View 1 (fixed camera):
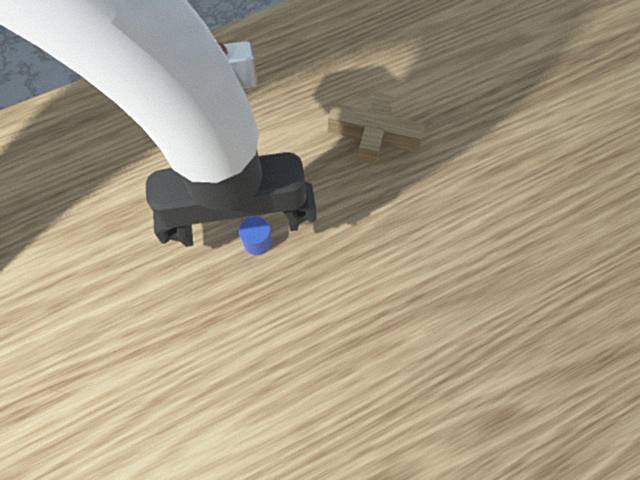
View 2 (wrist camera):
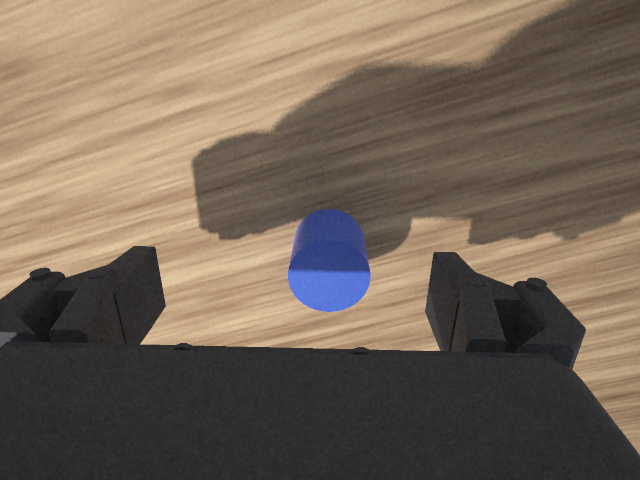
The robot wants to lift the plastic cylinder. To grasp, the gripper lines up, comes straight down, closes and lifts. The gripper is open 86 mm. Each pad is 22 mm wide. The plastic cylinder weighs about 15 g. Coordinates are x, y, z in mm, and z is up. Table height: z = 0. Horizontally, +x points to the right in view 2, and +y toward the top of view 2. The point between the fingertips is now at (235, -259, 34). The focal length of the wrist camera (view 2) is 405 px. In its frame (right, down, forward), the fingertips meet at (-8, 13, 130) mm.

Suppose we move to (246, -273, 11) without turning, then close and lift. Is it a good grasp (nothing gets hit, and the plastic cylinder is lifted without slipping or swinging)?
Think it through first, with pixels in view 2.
Open fingertips: (216, 280) and (440, 284)
Their height above the table: 11 mm
Way in: clear.
The fingers overlap it by 17 mm from their tips.
Width at the pads: 26 mm
Once gripped, the pads press on it about 5° from head-on.
Weight: about 15 g
Center of mass: (329, 258), 8 mm horizontally from the middle of where it's gripped
The pads can hold that.
Answer: Yes.

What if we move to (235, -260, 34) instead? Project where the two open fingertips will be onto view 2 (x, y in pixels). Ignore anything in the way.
(160, 278) and (429, 283)

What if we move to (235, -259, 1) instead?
(192, 235) and (410, 239)

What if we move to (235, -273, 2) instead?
(195, 267) and (407, 271)

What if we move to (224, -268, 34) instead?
(131, 300) and (391, 306)
